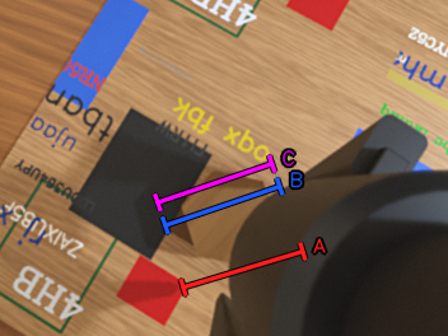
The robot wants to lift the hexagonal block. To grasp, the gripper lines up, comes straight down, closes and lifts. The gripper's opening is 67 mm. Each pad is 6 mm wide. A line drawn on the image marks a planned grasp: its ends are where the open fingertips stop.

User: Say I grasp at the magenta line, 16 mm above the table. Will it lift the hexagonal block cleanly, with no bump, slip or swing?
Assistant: No.
